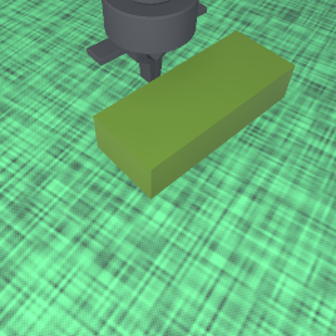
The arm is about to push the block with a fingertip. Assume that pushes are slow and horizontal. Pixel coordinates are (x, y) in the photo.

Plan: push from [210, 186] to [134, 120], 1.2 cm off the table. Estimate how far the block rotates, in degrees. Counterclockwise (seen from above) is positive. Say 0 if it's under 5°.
-37
